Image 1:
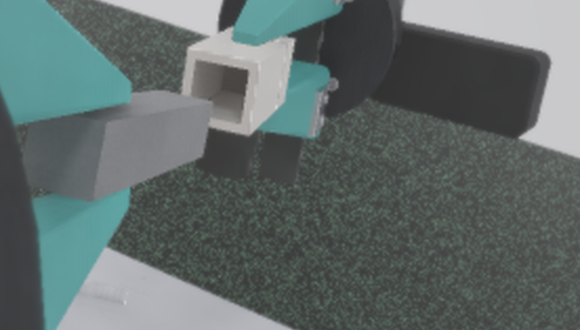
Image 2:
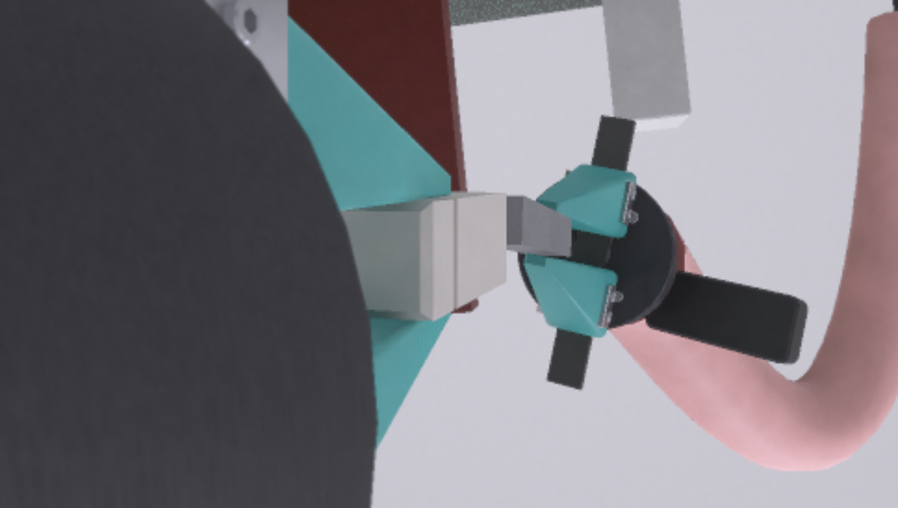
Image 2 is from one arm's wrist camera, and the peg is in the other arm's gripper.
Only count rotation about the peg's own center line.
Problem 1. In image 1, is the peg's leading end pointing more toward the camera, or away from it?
Away
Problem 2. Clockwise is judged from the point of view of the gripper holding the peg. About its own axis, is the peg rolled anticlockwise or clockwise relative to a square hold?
Clockwise
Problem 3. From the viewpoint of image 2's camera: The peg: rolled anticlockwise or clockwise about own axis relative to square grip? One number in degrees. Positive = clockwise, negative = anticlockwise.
-11
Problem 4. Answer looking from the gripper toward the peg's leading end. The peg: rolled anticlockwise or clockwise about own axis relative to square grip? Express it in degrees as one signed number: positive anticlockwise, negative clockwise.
-11
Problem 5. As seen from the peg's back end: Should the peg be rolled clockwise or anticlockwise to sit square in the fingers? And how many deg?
11 degrees anticlockwise
